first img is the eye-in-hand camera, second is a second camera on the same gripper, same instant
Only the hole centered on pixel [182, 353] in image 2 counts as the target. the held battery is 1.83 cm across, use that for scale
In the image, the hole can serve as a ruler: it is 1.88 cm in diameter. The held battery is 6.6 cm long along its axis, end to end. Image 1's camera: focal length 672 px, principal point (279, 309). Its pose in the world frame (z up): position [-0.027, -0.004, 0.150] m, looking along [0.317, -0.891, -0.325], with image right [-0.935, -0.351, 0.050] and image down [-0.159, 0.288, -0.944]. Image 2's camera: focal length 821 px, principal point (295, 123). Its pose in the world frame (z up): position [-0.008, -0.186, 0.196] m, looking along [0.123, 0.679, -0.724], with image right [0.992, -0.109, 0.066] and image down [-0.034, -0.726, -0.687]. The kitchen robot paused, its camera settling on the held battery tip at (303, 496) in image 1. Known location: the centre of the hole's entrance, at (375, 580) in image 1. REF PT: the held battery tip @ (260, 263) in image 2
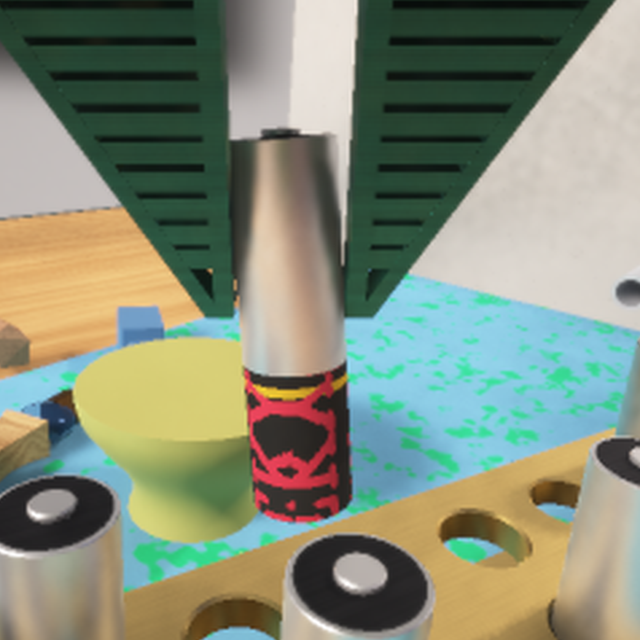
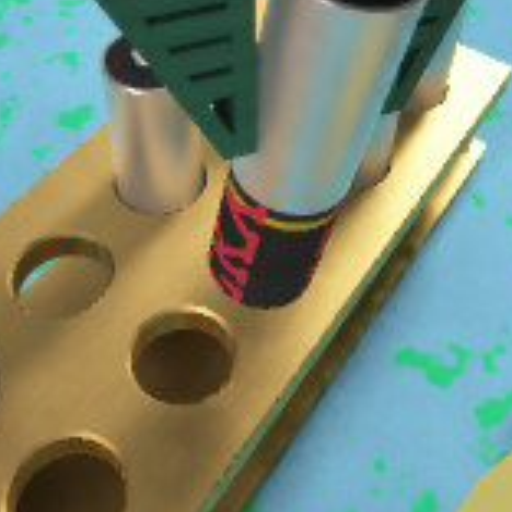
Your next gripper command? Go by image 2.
Tilt the held battery's top 8° left, pivoting on its tip. Shift the held battery 14 mm left and 7 mm closer to the camera. Then push it straight in.
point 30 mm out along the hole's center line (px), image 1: (390, 446)
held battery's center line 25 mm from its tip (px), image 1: (295, 370)
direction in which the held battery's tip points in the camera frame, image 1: [0.06, 0.97, 0.25]
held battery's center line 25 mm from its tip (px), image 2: (289, 174)
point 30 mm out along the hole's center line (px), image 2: (176, 261)
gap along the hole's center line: 19 mm
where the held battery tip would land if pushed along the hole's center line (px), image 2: (257, 319)
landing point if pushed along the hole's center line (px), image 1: (297, 579)
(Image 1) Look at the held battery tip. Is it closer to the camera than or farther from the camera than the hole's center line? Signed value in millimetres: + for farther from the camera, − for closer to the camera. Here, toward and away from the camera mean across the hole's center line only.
-3
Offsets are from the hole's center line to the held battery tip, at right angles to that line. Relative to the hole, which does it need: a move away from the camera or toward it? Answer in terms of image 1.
away
